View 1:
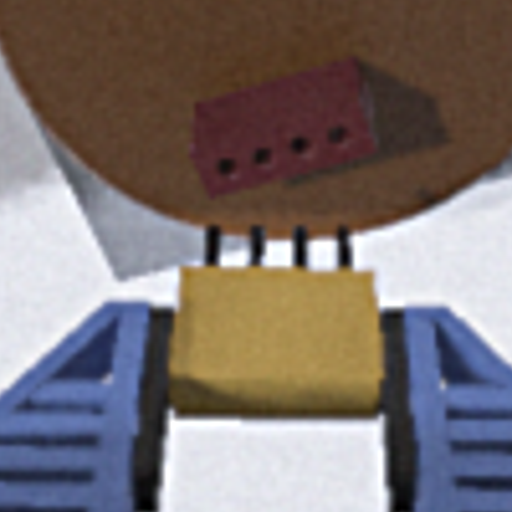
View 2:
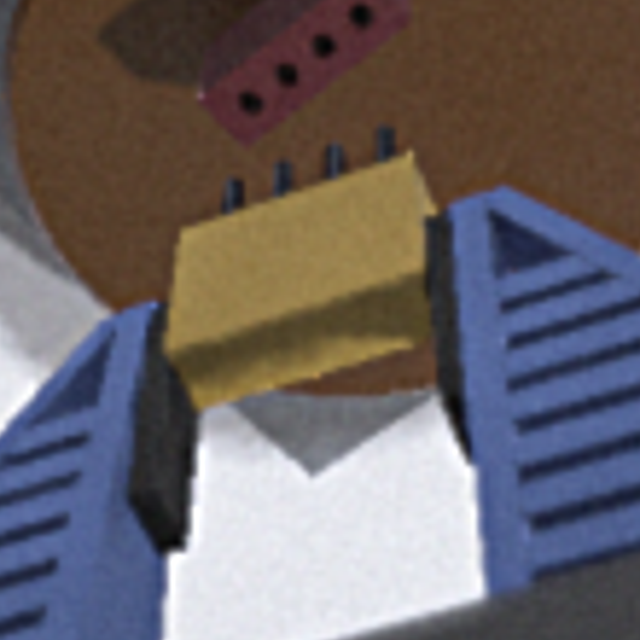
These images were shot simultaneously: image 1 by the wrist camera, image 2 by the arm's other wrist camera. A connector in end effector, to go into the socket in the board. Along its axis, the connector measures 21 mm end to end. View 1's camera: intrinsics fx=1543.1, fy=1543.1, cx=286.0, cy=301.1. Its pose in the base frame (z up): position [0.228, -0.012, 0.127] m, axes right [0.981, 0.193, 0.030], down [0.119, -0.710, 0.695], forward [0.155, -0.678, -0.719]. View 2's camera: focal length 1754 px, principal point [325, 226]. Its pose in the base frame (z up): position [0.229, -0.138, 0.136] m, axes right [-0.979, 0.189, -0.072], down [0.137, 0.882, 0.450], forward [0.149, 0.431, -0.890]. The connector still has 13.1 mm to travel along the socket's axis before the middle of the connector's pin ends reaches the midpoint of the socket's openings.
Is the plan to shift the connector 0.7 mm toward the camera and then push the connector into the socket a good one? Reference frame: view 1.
No. That move goes the wrong way. Roll the connector 20° counterclockwise, as seen from its rear end. Shift the connector 0.7 mm away from the camera. Then slide it straight in.
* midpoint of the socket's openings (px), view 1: [282, 152]
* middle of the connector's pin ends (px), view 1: [278, 232]
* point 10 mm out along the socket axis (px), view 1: [281, 217]
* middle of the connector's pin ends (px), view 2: [309, 159]
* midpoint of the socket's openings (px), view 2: [303, 61]
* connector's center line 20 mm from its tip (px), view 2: [306, 338]
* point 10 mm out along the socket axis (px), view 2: [301, 128]
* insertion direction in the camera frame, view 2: [0.00, -0.52, 0.85]
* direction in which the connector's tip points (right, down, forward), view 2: [0.00, -0.52, 0.85]
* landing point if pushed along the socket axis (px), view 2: [310, 68]
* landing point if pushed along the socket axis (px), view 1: [279, 145]
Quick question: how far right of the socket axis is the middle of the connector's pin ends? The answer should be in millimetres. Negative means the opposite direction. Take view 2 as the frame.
0.5
